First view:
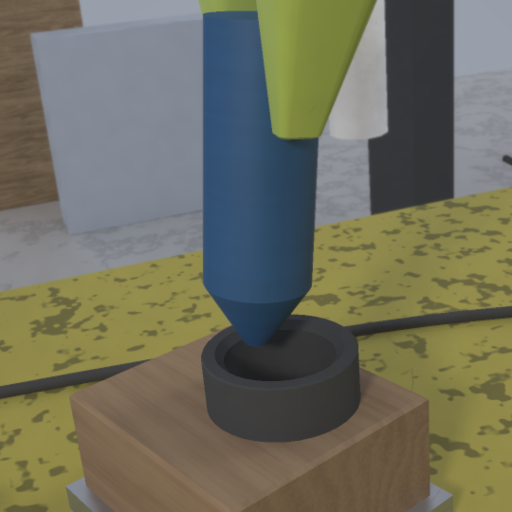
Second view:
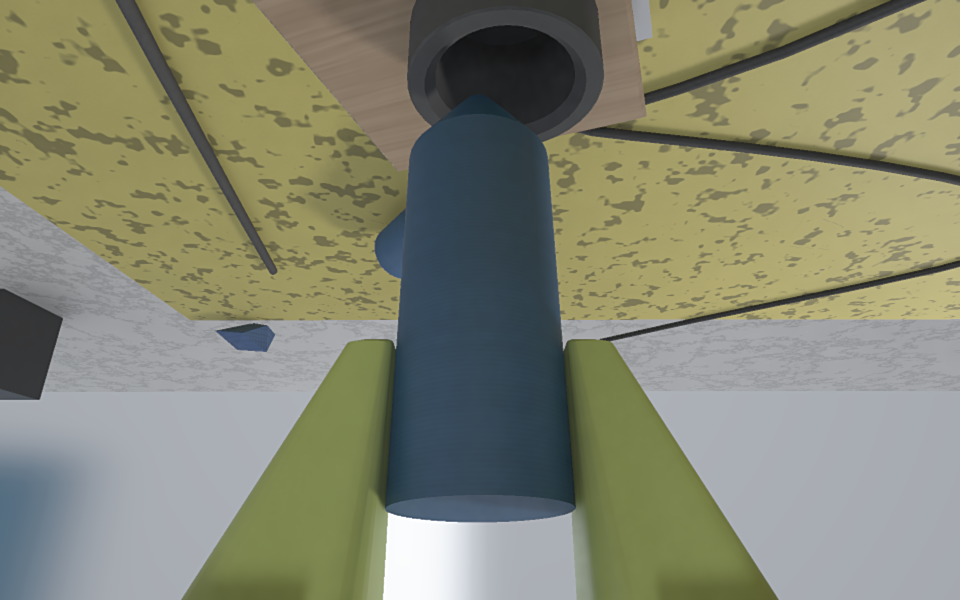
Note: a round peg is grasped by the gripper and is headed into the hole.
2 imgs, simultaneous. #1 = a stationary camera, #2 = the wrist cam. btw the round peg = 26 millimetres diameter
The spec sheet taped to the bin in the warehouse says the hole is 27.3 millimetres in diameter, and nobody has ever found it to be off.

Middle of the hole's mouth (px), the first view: x=279, y=348
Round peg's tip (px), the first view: x=256, y=341
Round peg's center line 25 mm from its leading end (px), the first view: x=258, y=244
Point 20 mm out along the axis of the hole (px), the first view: x=272, y=271
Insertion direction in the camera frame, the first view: [0.08, 0.93, 0.37]
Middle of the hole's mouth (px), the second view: x=505, y=89
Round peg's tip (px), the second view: x=478, y=106
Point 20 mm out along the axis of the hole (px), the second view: x=506, y=177
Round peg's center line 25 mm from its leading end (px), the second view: x=478, y=206
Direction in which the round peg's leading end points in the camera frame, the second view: [0.00, -0.88, 0.47]
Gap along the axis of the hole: 0.5 mm
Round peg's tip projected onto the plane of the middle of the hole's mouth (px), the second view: x=478, y=104
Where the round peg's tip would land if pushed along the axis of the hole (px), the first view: x=256, y=343

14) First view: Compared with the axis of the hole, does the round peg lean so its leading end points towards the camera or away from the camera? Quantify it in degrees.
2 deg towards

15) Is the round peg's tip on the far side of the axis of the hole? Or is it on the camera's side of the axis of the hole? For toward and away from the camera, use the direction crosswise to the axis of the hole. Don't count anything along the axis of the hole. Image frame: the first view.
Far side

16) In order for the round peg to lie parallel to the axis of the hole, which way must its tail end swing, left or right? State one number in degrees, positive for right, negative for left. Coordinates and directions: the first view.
-6

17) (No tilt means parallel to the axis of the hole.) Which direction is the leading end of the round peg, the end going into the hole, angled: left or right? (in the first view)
left

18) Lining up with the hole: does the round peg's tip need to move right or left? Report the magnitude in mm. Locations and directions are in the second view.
5.3 mm right
